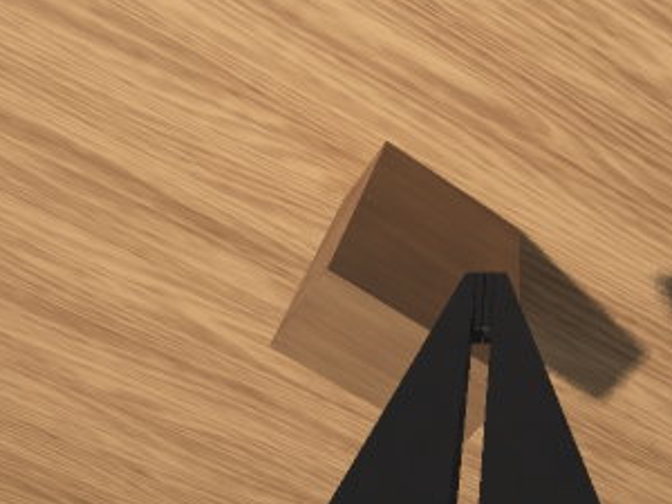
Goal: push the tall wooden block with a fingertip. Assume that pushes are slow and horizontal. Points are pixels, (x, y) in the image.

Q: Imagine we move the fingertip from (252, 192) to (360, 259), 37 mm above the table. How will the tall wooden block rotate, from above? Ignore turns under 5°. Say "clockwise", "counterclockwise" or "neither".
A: counterclockwise
